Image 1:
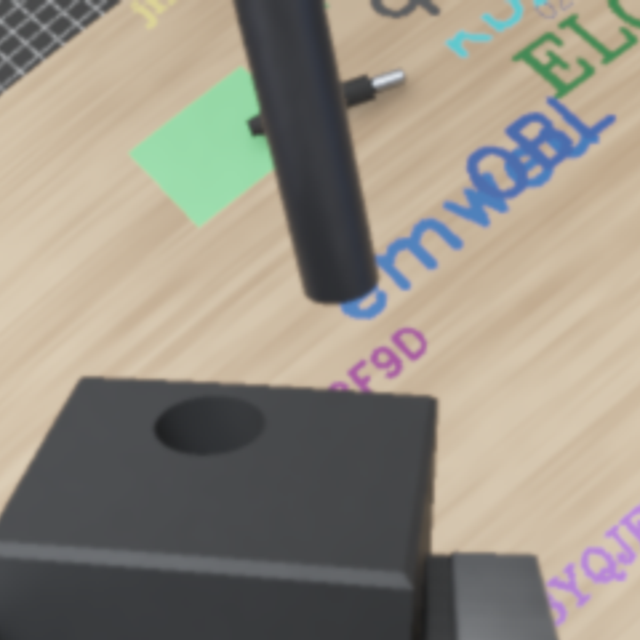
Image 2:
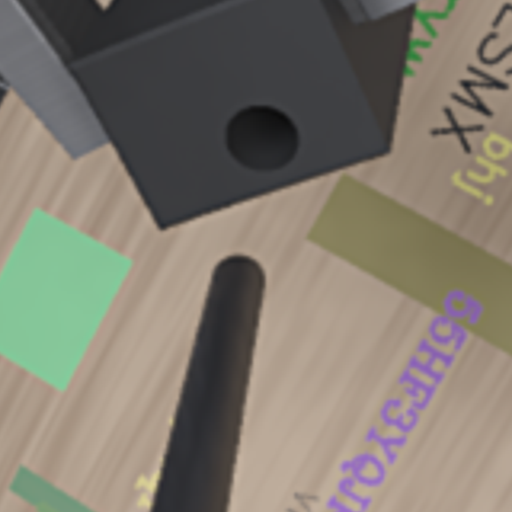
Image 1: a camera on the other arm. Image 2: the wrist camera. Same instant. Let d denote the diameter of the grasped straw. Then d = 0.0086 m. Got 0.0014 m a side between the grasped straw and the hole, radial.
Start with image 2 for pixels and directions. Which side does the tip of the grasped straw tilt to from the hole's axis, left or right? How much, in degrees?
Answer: left, 1°

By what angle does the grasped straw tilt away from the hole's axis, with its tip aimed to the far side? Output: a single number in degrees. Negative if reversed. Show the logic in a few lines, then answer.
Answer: Tip at (238, 280)
50 mm back along its center line: (210, 411)
If it were straight, that would be at (179, 474)
The difference has a component of 64.5 px to the near side
At about 6.07 px/mm, that's 64.5 / 6.07 = 10.6 mm
Its tail end leans asin(10.6 / 50) = 12° that way, so its tip points to the far side
So: 12

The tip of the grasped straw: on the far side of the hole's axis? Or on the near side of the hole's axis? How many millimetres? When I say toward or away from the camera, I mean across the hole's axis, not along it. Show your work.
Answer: Image 2: tip at (238, 280), hole at (261, 138)
Image 1: tip at (341, 283), hole at (209, 424)
Let g be the gap along the axis, d the offset away from image 2's camera, and s the offset to the right in image 2
s ≈ 3.4 mm
In image 2 it looks 22.3 mm out along the axis: 0.45 g + 0.89 d - 0.01 s = 22.3
In image 1 it looks 14.5 mm out along the axis: 0.85 g + 0.3 d + 0.43 s = 14.5
Solving: g = 7.9 mm, d = 21.1 mm
So: far side, 21.1 mm
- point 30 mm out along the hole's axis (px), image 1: (190, 146)
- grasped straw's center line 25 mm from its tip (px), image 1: (295, 78)
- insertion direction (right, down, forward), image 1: [0.00, 0.74, 0.67]
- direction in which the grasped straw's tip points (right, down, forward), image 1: [0.17, 0.64, 0.75]
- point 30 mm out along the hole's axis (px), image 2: (230, 231)
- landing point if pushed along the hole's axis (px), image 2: (246, 255)
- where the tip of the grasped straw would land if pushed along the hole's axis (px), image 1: (341, 346)

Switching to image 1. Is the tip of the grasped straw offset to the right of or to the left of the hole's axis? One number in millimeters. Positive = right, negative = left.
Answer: 14.4

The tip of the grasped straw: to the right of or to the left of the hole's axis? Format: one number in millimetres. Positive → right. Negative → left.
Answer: 14.4
